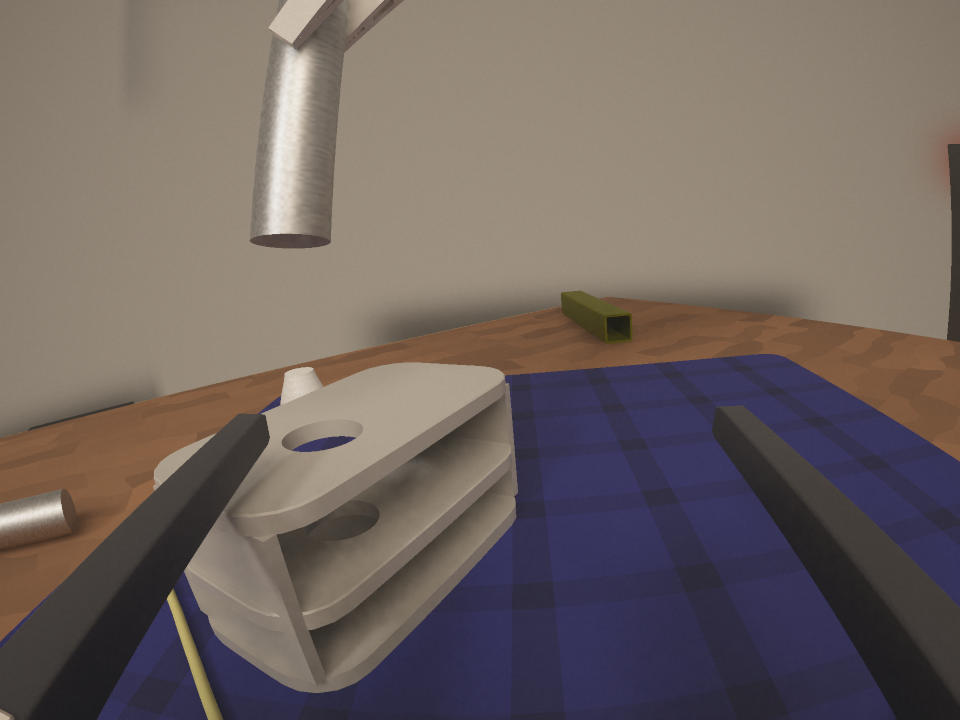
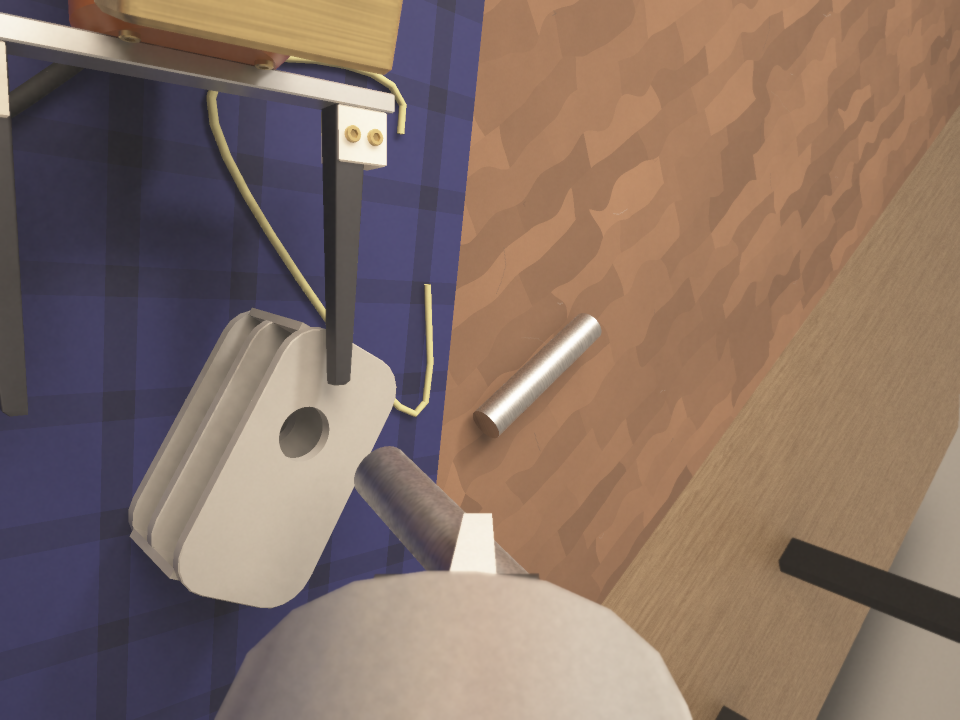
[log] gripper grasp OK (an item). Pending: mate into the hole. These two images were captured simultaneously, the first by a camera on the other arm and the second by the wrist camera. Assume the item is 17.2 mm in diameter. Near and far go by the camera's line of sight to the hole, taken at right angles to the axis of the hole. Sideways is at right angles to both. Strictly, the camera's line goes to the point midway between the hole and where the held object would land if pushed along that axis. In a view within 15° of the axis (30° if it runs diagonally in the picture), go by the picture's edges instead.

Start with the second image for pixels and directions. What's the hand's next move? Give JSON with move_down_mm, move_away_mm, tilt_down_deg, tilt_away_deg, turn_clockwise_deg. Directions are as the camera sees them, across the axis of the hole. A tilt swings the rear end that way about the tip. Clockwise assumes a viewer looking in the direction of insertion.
{"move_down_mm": 0.1, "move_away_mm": 0.1, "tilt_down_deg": -13, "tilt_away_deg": -2, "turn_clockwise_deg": 0}
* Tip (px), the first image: (290, 241)
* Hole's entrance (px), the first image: (322, 434)
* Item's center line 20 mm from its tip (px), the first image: (296, 151)
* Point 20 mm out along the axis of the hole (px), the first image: (306, 347)
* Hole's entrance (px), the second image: (304, 434)
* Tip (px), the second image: (380, 472)
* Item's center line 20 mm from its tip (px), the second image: (416, 509)
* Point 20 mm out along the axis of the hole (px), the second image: (337, 450)
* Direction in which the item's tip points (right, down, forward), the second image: [-0.59, -0.40, 0.71]
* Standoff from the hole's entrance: 42.8 mm
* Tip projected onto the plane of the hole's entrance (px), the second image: (304, 433)
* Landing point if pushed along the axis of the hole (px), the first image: (322, 434)
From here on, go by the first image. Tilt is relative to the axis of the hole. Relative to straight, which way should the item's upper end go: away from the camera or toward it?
Its upper end should go toward the camera.
